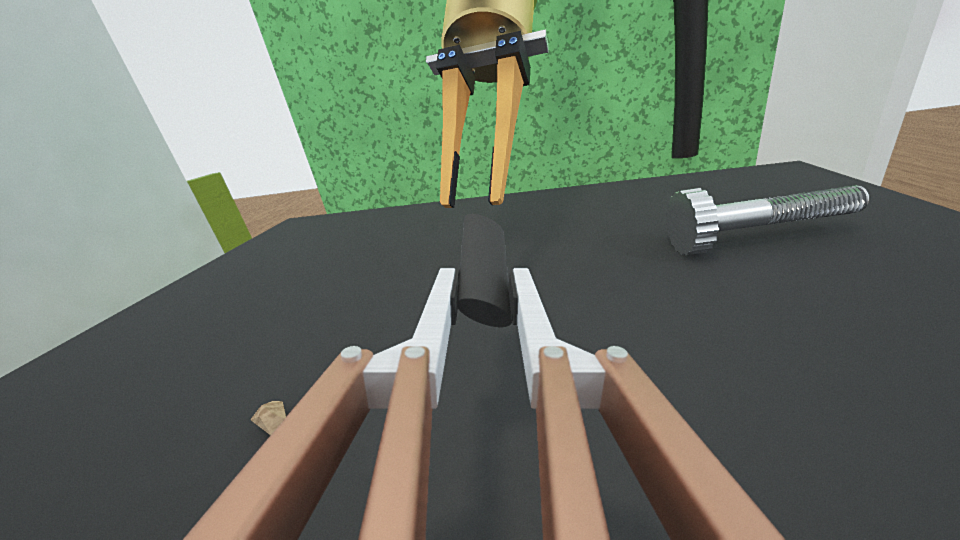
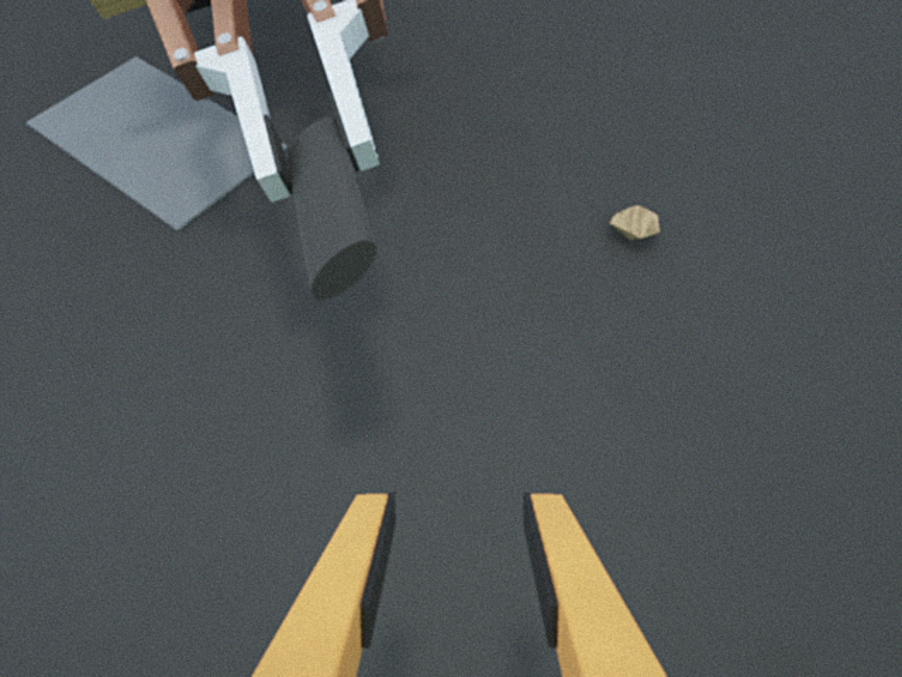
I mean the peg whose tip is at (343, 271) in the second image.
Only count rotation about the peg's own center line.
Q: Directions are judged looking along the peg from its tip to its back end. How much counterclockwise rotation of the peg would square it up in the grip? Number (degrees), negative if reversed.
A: -30.2

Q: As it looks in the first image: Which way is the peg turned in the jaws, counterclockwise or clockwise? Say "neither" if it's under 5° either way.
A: clockwise

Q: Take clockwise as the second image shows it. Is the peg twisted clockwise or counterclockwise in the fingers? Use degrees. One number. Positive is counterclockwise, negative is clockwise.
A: +30.2

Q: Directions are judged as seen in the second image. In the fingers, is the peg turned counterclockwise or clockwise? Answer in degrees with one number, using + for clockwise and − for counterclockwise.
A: -30.2
